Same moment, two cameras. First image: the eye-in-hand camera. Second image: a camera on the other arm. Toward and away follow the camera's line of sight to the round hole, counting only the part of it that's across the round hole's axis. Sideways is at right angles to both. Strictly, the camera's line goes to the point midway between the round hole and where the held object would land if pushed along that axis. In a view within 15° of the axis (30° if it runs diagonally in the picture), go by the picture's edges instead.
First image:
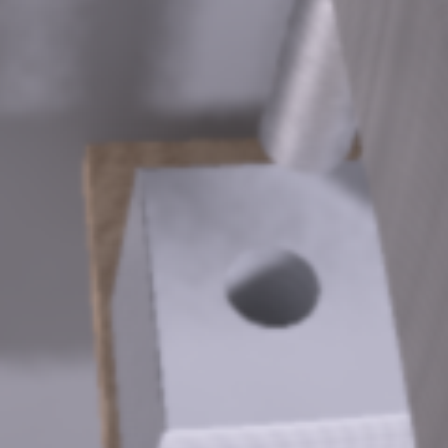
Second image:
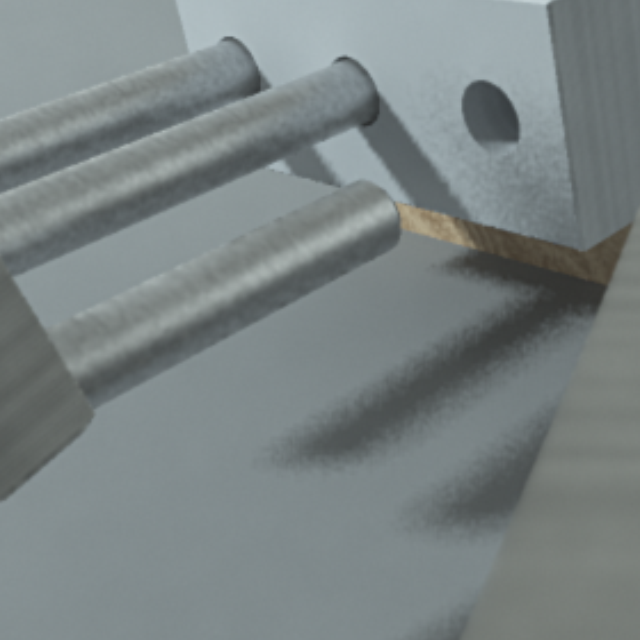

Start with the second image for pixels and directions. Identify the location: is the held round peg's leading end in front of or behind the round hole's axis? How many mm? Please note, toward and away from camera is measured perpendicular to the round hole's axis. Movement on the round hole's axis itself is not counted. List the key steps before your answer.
The second image: tip at [380, 211], round hole at [490, 118]
The first image: tip at [303, 141], round hole at [272, 287]
Let g be the gap along the axis, d the offset away from the second image's camera, and s the offset downward in the second image
s ≈ 3.3 mm
In the second image it looks 12.8 mm out along the axis: 0.77 g + 0.64 d - 0.01 s = 12.8
In the first image it looks -1.4 mm across the axis (right is positive): 0.63 d - 0.78 s = -1.4
Solving: g = 15.1 mm, d = 1.9 mm
=> behind, 1.9 mm

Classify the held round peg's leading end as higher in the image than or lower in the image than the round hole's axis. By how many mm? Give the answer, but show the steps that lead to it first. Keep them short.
Tip at [380, 211], round hole at [490, 118]
Gap along the axis ≈ 15.1 mm
Pushed straight in, it lands at [495, 153]
Its miss has a component of 33.9 px toward the bottom of the picture
Scale that way ≈ 10.16 px/mm
Offset = 33.9 / 10.16 = 3.3 mm
=> lower, 3.3 mm

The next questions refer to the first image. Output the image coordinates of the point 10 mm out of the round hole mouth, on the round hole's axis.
[296, 221]

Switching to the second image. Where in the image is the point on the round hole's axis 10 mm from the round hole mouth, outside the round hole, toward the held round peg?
[415, 154]

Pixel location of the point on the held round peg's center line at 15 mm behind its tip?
[245, 280]

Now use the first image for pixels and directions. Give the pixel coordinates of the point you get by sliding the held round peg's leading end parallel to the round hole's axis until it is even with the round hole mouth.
[268, 247]

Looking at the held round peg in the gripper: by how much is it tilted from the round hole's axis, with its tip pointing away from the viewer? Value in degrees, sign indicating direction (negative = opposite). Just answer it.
0
